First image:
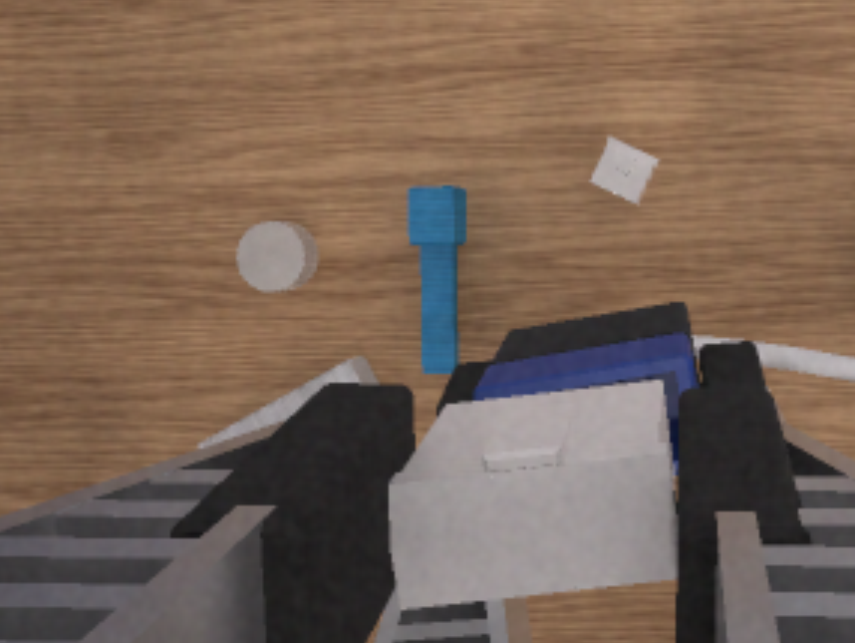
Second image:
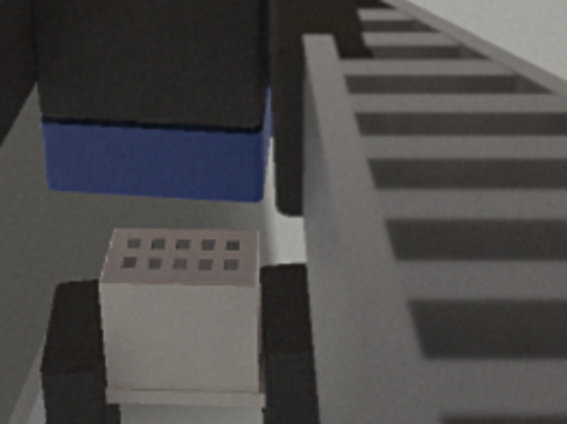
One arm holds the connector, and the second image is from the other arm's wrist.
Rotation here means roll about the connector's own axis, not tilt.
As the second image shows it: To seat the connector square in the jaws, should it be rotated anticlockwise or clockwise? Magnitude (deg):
anticlockwise, 8 degrees

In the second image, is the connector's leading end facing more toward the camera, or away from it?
toward

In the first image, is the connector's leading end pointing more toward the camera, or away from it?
away
